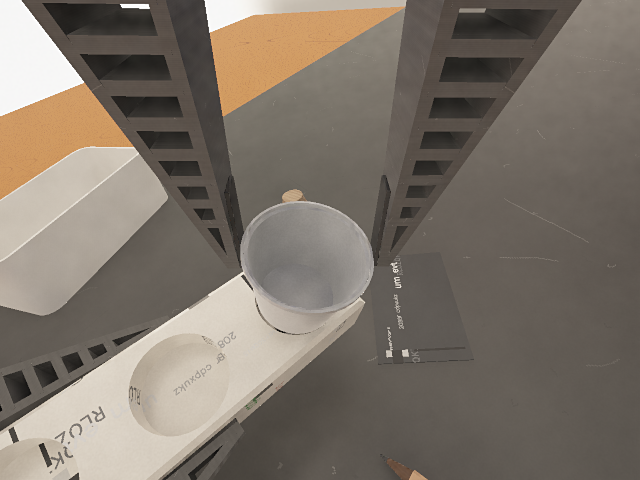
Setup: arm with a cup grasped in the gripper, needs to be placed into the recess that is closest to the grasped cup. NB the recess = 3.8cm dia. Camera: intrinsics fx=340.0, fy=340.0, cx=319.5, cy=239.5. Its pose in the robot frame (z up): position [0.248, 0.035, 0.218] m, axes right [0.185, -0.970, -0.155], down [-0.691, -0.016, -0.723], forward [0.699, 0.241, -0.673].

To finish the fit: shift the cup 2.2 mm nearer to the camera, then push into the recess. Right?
Not yet. That move goes the wrong way. Tilt the cup's rear end 5.3° to the left and 4.9° nearer to the camera, pivoting on its leading end. Shift the cup 2.2 mm further from the camera. Then slide it straight in.

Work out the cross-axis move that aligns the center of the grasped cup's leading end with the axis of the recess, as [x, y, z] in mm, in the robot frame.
[2.1, 0.5, 0.6]

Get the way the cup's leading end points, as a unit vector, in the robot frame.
[0.10, 0.36, -0.93]

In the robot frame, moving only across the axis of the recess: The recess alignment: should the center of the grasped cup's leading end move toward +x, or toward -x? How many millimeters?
+x, 2.1 mm

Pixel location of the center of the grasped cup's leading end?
(296, 296)

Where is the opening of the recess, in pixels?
(296, 294)

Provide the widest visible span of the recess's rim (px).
82 px

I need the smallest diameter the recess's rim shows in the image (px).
76 px

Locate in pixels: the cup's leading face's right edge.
(334, 300)

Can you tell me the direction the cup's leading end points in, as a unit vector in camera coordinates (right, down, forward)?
[-0.18, 0.60, 0.78]

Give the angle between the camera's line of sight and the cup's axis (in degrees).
28.5°

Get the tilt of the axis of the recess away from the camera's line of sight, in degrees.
23.4°

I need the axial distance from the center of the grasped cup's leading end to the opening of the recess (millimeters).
3.4 mm

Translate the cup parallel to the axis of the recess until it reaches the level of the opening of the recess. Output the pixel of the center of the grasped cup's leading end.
(296, 298)
